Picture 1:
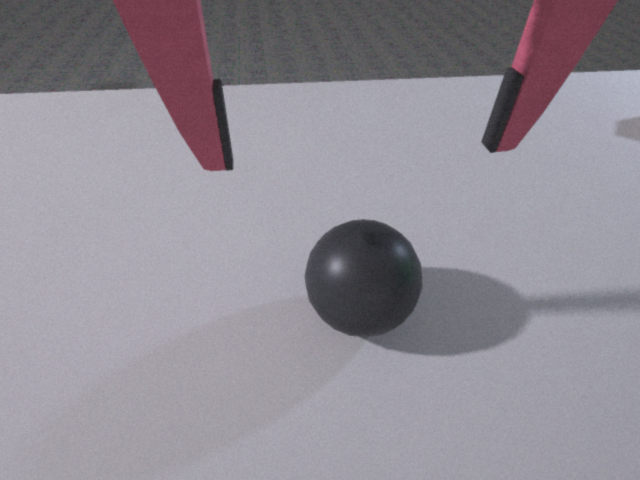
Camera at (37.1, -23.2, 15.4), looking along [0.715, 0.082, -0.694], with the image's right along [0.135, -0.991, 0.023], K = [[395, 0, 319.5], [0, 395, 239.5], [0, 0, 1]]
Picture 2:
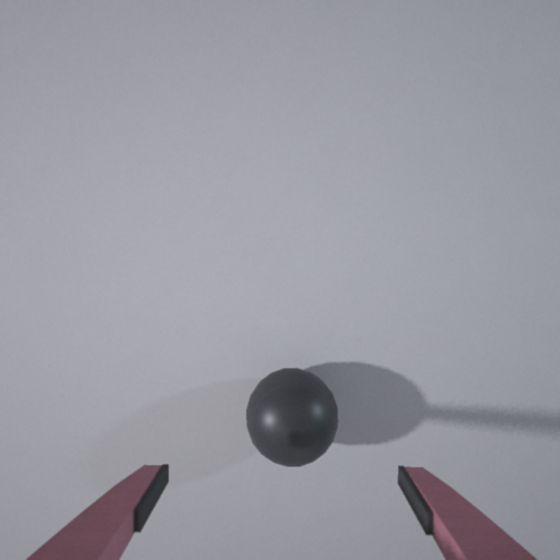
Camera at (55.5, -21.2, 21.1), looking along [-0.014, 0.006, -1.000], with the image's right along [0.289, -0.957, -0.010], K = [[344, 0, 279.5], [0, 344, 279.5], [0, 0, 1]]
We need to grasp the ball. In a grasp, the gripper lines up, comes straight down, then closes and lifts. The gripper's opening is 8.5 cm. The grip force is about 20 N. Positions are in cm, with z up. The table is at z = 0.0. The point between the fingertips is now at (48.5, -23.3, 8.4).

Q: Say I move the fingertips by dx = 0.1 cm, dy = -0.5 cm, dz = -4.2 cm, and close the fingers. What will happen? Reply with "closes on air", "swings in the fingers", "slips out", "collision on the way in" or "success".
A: slips out

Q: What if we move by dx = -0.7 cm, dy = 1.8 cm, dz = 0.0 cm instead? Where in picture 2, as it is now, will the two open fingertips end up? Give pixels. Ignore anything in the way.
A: (117, 477) and (345, 478)

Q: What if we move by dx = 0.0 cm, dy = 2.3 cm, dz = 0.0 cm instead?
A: (109, 454) and (337, 456)
